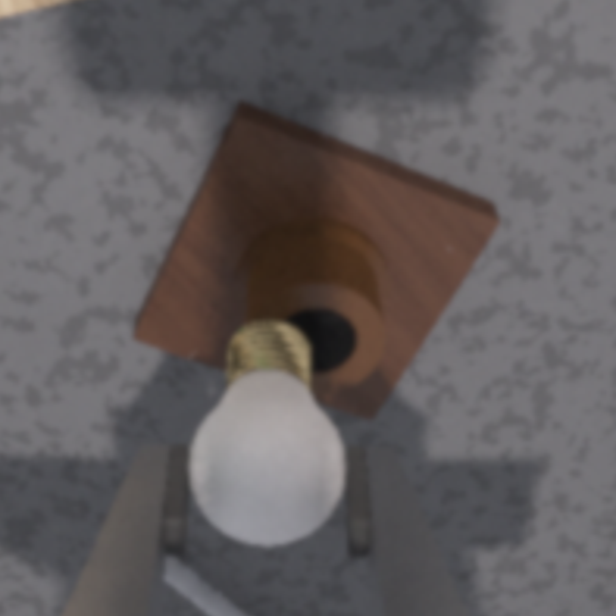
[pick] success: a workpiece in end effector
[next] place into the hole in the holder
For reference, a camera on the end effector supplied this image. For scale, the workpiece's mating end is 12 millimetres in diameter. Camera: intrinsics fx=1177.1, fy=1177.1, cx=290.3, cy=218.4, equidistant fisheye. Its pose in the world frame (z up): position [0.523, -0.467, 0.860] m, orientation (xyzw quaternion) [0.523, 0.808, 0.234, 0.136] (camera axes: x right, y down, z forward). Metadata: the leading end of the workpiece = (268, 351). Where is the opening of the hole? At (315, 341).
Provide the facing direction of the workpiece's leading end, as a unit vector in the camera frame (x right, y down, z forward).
[-0.01, -0.52, 0.86]
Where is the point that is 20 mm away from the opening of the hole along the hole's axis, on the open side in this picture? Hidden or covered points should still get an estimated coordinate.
(322, 429)
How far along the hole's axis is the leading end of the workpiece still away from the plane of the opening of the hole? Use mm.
4.6 mm
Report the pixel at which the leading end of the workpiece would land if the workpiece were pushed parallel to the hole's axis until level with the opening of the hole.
(268, 332)
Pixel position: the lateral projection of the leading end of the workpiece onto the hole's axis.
(317, 360)
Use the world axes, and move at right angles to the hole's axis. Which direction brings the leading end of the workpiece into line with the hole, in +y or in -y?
+y
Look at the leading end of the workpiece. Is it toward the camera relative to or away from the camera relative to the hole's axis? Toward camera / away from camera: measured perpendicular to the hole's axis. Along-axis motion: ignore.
toward
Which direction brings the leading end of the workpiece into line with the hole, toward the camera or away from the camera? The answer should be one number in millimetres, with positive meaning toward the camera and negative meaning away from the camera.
-2.1
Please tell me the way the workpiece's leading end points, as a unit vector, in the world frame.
[0.00, 0.02, -1.00]
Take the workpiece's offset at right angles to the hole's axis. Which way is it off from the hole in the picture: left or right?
Left
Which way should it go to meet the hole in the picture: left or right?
Right
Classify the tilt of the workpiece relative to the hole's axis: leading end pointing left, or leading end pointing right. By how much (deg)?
1° right
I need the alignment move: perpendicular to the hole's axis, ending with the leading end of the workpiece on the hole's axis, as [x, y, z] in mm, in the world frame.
[-1.3, 7.3, 0.0]
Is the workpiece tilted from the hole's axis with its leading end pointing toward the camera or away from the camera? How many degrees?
0°
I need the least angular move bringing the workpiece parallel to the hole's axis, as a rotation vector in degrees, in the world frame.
[-1, 0, 0]
